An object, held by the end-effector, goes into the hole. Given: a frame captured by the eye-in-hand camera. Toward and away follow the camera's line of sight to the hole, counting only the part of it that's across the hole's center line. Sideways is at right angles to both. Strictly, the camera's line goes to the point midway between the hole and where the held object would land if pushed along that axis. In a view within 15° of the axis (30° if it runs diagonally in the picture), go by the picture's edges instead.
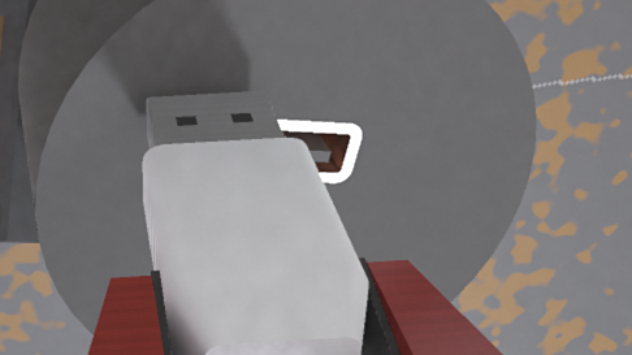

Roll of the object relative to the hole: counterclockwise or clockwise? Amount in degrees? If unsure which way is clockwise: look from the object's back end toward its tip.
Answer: counterclockwise, 10°
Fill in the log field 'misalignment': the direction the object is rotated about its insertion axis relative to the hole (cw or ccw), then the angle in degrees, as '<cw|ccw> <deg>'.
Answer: ccw 10
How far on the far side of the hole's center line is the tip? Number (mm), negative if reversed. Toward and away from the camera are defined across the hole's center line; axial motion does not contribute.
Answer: -11
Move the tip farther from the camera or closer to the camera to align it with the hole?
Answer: farther
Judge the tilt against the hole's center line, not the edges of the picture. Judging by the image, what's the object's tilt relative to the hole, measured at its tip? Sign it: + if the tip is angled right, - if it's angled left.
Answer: 5°
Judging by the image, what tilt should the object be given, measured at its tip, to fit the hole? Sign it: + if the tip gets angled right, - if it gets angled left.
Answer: -5°
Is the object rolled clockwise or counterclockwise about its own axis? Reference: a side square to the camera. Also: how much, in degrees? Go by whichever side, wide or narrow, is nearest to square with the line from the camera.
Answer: clockwise, 16°
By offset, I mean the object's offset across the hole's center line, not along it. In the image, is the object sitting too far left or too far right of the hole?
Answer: Left
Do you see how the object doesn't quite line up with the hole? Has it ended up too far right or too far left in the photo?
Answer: It's ended up too far left.
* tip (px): (205, 112)
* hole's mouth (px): (292, 151)
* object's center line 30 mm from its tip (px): (259, 296)
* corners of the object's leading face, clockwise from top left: (146, 96), (265, 89), (263, 129), (146, 135)
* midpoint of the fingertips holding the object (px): (254, 292)
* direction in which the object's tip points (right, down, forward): [-0.04, -0.55, 0.84]
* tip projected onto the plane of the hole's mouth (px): (200, 103)
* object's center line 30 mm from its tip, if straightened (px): (294, 290)
